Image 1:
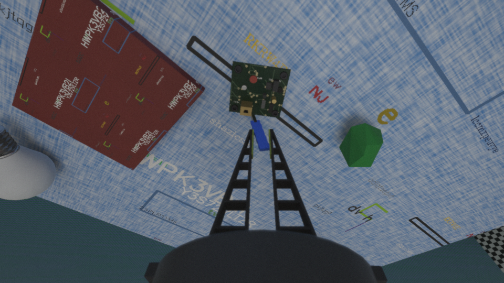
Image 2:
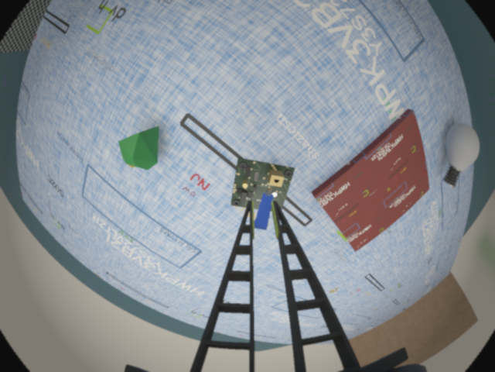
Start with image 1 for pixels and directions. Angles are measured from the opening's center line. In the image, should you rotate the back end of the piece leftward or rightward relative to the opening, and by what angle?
Leftward, 12°

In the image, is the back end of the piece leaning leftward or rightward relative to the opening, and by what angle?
Rightward, 12°

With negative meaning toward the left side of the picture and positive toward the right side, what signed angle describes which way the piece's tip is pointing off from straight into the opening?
-12°

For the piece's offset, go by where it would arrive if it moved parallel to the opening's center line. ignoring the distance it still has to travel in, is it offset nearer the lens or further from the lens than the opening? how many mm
nearer the lens, 2.5 mm

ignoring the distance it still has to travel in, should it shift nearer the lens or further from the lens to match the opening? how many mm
further from the lens, 2.5 mm

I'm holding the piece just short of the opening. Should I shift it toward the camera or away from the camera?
I should shift it away from the camera.

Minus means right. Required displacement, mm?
6.3 mm

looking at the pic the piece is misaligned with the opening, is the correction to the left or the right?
to the left
